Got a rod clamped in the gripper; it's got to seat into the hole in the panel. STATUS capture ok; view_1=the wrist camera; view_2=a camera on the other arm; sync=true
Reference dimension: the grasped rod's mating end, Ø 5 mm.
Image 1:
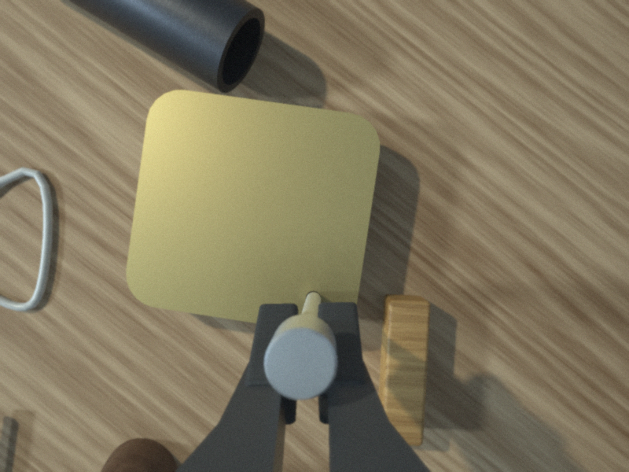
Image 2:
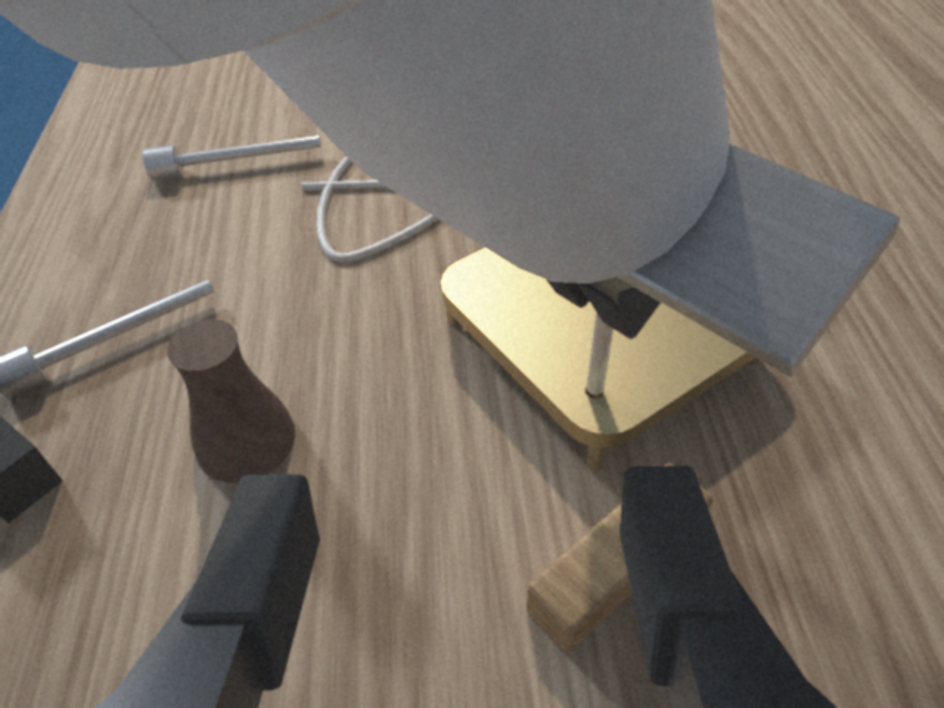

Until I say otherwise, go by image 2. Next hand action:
It's lined up and straight, so guide it straight in.
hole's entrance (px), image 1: (313,298)
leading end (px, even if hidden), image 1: (313,299)
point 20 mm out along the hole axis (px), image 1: (311,309)
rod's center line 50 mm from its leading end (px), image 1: (306,335)
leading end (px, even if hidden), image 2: (595,388)
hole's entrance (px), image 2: (594,391)
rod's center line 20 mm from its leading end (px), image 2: (602,339)
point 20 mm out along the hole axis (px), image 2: (601,342)
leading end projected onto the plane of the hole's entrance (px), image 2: (594,391)
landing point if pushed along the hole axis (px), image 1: (313,298)
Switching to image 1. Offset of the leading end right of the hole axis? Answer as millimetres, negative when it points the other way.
0.1
